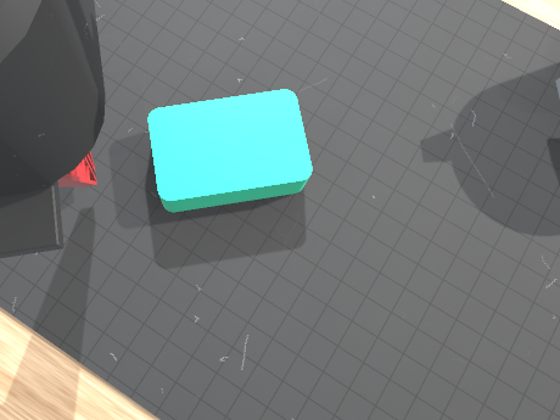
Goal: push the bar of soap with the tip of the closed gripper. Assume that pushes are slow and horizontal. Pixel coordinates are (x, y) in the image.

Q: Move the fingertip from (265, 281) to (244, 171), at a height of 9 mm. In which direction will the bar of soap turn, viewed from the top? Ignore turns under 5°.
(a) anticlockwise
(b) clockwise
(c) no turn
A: a
